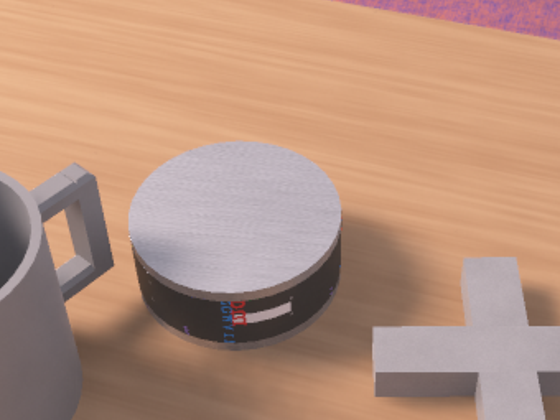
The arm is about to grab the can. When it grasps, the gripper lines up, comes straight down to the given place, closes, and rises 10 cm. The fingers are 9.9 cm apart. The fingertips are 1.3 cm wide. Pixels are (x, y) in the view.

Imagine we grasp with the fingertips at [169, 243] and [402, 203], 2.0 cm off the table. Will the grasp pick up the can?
No.
